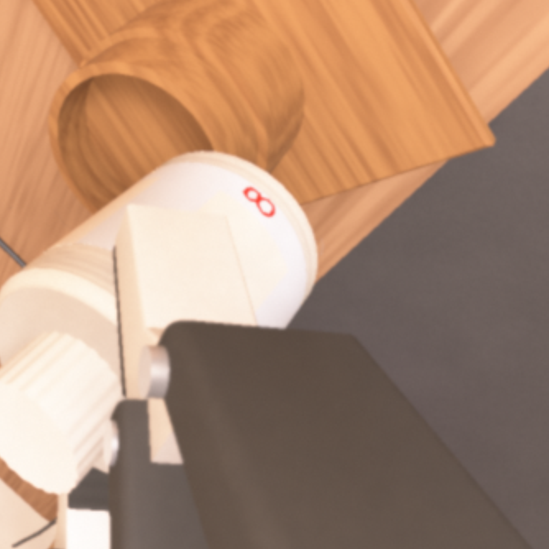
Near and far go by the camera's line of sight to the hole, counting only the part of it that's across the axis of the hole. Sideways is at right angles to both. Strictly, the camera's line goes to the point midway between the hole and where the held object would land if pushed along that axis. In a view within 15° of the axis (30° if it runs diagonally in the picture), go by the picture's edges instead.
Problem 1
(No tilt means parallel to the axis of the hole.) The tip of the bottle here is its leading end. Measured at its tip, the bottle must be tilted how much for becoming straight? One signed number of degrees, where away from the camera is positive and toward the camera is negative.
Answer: -4°
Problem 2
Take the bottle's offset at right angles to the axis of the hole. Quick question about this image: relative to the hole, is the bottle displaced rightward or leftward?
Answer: It's displaced rightward.
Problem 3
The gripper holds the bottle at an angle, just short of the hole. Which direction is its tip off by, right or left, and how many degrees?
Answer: Right, 5 degrees
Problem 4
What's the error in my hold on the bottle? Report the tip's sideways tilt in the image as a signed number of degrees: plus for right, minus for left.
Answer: 5°
